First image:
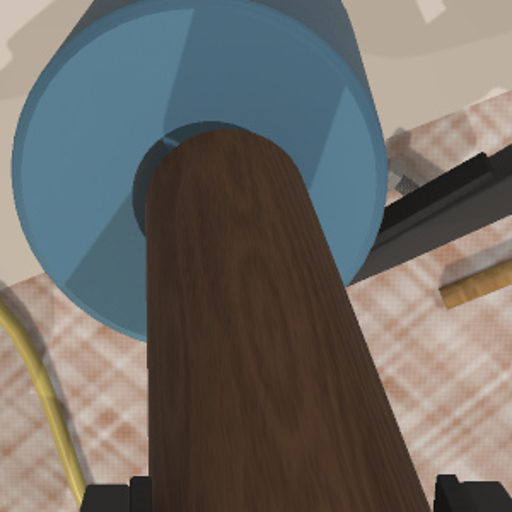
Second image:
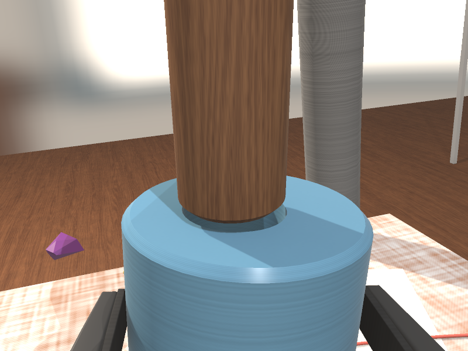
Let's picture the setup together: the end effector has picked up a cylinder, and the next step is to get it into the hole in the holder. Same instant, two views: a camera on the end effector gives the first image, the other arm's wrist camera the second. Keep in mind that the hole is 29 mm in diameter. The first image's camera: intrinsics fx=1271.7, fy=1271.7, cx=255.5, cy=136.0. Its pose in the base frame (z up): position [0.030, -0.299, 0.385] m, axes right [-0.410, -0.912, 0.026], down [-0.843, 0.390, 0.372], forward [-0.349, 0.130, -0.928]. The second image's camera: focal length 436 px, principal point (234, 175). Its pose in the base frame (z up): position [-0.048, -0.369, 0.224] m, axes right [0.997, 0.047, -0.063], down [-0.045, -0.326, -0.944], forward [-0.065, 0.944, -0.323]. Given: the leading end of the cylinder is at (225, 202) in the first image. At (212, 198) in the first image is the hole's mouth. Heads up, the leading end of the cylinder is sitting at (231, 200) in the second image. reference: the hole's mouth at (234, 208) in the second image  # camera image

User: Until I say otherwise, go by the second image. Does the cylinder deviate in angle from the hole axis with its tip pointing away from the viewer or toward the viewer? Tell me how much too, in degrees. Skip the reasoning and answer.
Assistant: Away, 5°
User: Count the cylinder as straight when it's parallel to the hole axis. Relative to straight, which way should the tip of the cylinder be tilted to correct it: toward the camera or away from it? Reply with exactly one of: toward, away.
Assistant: toward
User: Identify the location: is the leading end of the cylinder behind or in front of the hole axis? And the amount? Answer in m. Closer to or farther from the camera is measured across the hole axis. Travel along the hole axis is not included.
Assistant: In front, 0.0025 m
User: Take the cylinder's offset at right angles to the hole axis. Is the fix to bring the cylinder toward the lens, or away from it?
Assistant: Away from the lens, 2.5 mm.
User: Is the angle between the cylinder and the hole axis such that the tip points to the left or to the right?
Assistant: Right
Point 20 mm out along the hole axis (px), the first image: (206, 239)
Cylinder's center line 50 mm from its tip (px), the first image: (249, 322)
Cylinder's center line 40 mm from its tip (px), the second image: (229, 46)
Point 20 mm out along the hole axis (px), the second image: (237, 138)
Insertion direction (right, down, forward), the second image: [-0.03, 0.94, 0.33]
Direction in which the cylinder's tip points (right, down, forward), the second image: [0.01, 0.91, 0.41]
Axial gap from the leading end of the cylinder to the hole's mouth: 0.0035 m
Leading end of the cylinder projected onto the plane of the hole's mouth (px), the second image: (231, 212)
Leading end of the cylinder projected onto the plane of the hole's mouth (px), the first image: (226, 196)
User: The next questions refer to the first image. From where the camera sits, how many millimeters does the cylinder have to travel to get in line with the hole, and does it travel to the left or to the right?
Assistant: 2.6 mm, to the left
